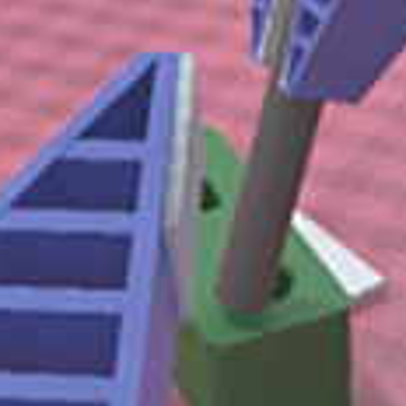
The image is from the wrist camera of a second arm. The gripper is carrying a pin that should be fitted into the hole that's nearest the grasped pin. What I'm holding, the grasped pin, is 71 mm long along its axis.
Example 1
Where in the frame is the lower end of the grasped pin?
(241, 297)
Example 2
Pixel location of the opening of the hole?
(259, 279)
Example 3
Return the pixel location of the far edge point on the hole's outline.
(258, 258)
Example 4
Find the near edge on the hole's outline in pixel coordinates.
(260, 300)
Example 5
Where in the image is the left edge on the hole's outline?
(225, 281)
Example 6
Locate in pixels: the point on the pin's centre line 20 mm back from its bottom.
(263, 214)
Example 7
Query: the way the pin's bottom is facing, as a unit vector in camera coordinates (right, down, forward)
[-0.23, 0.93, 0.29]
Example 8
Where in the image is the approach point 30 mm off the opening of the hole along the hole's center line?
(253, 166)
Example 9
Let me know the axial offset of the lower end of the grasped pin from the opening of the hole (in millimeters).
2.4
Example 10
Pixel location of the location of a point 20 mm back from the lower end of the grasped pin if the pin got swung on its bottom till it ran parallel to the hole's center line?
(236, 221)
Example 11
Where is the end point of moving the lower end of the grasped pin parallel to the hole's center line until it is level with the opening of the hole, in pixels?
(241, 306)
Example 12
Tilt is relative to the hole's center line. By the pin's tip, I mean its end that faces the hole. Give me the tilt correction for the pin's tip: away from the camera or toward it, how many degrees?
Away from the camera, 13°
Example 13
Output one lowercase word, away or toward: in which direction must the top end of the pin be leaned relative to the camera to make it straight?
toward
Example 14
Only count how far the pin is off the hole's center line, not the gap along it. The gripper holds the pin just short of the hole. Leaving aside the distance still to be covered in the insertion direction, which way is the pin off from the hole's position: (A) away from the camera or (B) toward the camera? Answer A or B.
B
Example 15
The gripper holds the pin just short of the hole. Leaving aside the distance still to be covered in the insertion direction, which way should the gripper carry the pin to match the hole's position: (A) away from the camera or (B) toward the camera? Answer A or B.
A
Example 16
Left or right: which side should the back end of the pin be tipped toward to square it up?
Left
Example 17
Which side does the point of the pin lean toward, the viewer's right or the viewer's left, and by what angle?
The viewer's left, 17°
